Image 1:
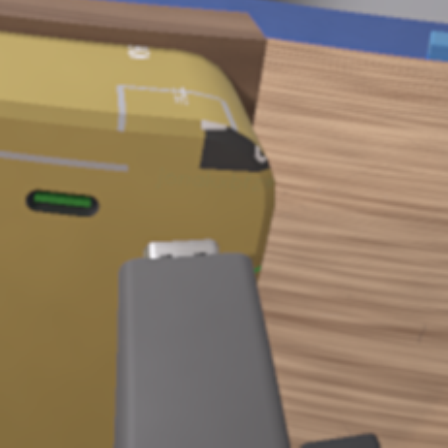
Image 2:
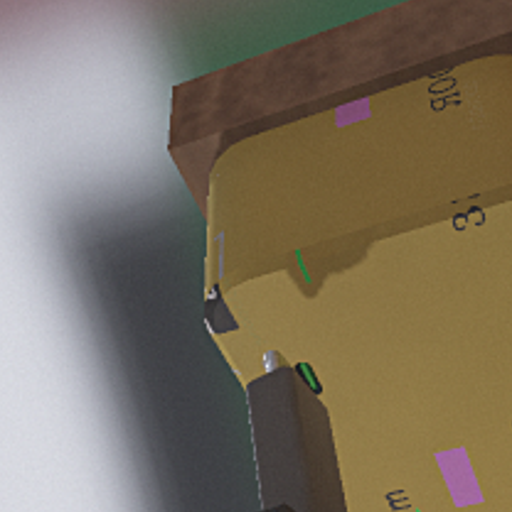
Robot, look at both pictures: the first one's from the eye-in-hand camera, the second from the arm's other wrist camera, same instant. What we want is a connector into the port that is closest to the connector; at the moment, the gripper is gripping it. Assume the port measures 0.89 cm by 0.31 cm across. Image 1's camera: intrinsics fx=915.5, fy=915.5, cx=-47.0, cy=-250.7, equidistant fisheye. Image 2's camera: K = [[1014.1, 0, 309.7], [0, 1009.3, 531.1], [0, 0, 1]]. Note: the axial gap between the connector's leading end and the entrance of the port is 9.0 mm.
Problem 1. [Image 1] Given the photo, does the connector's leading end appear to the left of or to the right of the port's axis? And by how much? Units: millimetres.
Right, 13.3 mm
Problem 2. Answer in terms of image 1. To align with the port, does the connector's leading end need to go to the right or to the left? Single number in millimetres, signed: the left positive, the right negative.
13.3
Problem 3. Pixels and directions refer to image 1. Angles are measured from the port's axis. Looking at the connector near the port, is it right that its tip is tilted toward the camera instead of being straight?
Yes
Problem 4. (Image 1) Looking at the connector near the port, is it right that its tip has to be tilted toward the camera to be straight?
No
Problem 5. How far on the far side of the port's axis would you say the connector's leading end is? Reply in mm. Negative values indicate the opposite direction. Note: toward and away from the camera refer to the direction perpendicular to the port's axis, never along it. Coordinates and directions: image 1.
2.7
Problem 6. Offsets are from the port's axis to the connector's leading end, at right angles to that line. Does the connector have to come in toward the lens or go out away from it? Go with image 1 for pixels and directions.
in
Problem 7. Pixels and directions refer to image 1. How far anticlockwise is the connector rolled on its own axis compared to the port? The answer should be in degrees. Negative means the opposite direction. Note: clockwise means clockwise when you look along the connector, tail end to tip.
9
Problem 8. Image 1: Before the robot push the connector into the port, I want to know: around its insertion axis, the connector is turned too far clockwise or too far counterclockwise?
Too far counterclockwise
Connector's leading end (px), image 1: (181, 249)
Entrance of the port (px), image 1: (62, 203)
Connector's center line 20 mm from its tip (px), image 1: (192, 362)
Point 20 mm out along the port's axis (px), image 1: (53, 284)
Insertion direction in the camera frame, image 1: [0.15, 0.06, 0.99]
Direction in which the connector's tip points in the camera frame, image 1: [0.17, -0.04, 0.99]
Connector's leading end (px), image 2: (282, 365)
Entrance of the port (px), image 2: (308, 379)
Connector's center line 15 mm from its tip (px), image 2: (293, 436)
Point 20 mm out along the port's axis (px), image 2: (312, 470)
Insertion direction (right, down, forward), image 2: [-0.03, -0.82, 0.57]
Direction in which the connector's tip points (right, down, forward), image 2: [-0.13, -0.80, 0.59]
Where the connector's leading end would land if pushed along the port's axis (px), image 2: (281, 325)
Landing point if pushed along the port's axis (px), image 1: (175, 215)
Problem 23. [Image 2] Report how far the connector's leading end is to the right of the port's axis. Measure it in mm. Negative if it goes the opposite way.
-4.2
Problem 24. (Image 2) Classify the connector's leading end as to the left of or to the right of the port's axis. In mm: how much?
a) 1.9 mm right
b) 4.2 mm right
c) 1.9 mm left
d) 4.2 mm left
d
